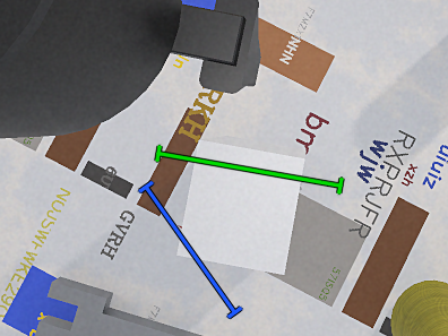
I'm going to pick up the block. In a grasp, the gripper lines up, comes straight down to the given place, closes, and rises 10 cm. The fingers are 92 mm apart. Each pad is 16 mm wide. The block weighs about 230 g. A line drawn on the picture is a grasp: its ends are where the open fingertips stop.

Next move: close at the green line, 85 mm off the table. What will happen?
The fingers miss it, and close on air.
